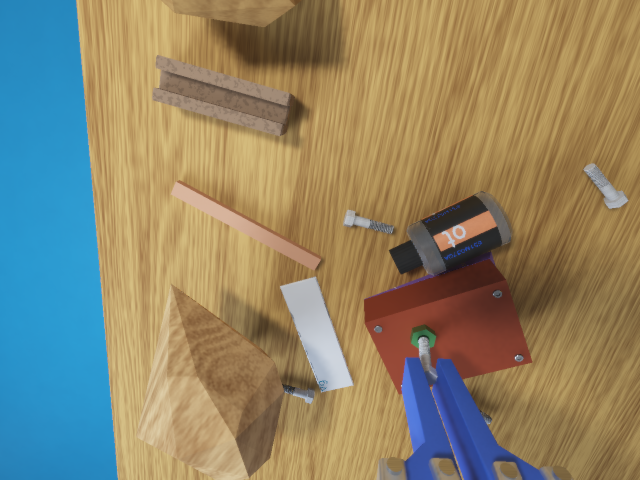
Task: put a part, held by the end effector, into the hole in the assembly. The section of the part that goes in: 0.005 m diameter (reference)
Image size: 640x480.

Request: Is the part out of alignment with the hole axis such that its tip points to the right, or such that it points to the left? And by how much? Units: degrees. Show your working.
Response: Tip at (423, 340)
20 mm back along its center line: (426, 370)
If it were straight, that would be at (431, 369)
The difference has a component of 4.6 px to the left
At about 2.33 px/mm, that's 4.6 / 2.33 = 2.0 mm
Its back end leans asin(2.0 / 20) = 6° that way, so its tip points to the right
Answer: 6° right
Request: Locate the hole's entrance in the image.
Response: (423, 339)
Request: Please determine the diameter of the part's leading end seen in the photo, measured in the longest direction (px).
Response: 10
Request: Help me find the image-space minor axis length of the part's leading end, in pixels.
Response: 8
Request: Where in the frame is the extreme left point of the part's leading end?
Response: (418, 341)
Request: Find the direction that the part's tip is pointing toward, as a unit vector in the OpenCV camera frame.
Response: [0.22, -0.38, 0.90]
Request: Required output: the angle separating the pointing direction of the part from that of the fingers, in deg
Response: 11
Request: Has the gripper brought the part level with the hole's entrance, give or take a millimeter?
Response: yes
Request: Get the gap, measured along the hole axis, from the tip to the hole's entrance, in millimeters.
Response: 0.4
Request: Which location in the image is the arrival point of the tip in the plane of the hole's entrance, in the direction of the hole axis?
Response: (423, 340)
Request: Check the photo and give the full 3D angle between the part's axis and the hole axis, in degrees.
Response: 6
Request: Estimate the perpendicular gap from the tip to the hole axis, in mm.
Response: 0.2
